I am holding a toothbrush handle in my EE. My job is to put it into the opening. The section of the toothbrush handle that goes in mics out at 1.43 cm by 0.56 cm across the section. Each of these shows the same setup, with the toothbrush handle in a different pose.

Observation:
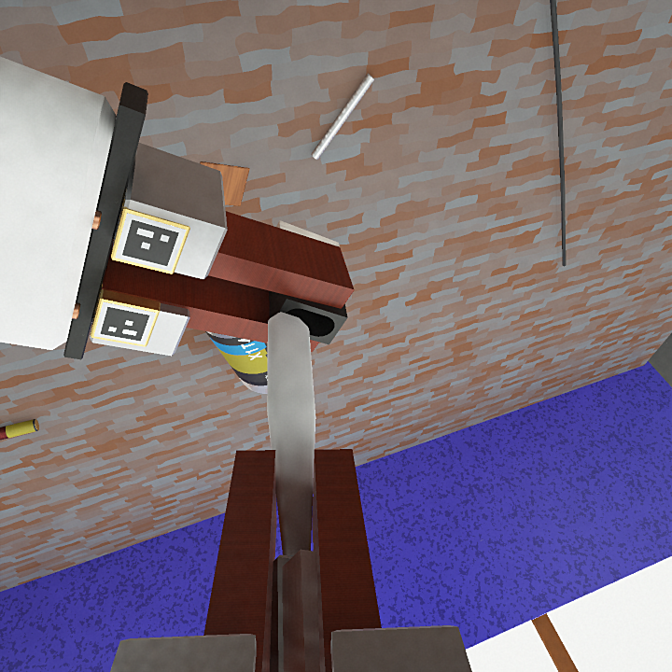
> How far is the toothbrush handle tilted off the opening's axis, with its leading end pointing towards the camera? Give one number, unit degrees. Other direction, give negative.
-1

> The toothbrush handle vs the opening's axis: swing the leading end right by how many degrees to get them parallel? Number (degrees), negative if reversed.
-1

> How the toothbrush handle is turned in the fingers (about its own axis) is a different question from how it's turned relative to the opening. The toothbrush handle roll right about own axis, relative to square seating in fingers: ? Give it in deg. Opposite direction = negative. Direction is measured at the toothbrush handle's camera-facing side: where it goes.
25

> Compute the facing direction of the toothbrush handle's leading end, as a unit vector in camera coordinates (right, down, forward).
[-0.09, -0.69, 0.71]

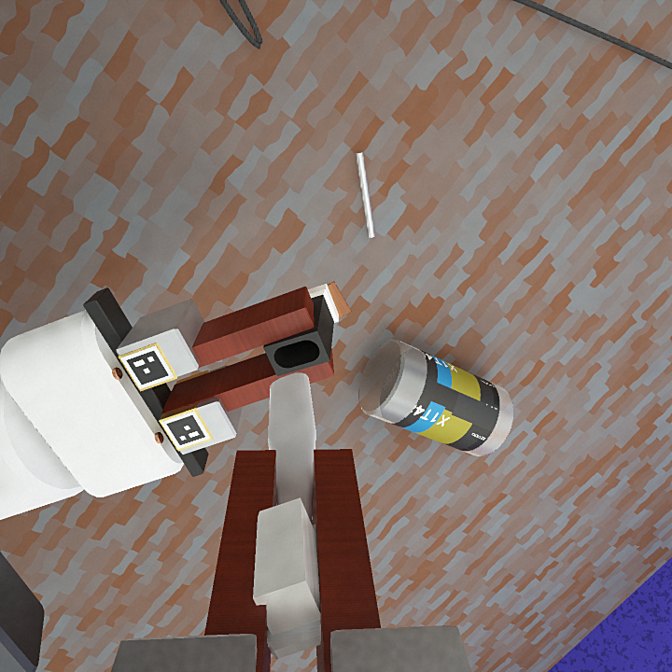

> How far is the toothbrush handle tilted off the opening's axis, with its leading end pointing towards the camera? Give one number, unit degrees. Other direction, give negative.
-10

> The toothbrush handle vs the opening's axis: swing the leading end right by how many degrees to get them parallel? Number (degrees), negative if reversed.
7

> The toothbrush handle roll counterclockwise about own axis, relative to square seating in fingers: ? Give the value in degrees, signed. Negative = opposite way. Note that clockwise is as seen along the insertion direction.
20

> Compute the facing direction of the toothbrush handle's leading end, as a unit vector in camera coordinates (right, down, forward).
[-0.11, -0.34, 0.93]
